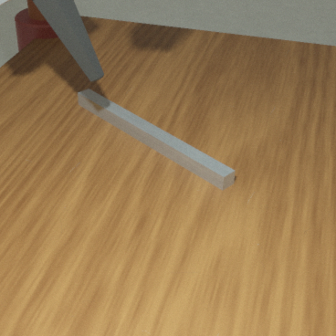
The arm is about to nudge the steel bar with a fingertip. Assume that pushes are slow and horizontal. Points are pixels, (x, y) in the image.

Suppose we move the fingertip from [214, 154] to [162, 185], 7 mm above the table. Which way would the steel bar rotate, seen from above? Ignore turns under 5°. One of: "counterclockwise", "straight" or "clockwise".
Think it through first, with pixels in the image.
In the image, it goes mostly left.
The center of mass is at [148, 134].
The push's line passes below the center of mass.
Pushing left, below the center of mass, turns it clockwise.
Answer: clockwise
